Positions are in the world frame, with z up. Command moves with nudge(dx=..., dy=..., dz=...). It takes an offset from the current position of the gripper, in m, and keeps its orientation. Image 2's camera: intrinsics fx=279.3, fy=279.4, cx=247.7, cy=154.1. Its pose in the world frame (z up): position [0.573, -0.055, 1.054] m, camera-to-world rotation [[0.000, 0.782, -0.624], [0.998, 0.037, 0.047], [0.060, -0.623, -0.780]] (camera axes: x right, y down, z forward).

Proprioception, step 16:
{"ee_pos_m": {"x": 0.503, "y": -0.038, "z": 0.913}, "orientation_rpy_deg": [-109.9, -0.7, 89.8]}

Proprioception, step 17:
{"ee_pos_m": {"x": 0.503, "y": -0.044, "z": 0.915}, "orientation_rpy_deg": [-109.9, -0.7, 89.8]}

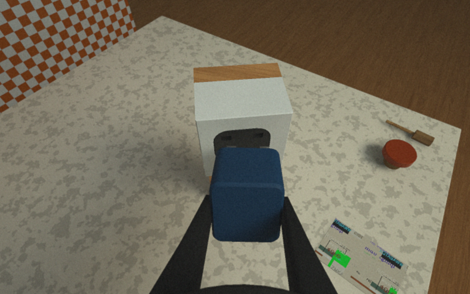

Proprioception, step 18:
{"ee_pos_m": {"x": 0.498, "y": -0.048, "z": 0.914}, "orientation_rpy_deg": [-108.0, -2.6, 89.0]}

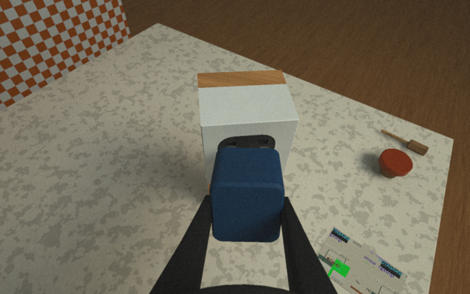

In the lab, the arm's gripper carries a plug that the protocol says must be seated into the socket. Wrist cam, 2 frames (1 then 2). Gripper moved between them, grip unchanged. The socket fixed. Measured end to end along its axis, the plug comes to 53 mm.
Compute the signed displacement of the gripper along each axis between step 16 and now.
{"x": -0.005, "y": -0.010, "z": 0.001}
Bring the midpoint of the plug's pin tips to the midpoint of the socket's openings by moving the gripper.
nudge(dx=-0.006, dy=-0.001, dz=0.001)
